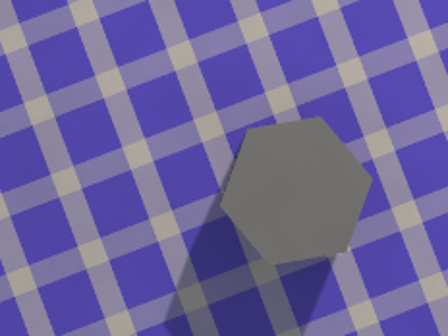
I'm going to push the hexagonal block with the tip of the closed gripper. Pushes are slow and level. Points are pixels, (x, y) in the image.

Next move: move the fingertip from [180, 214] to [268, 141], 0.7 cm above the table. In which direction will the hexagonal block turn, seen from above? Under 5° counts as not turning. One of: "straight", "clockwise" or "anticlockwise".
clockwise
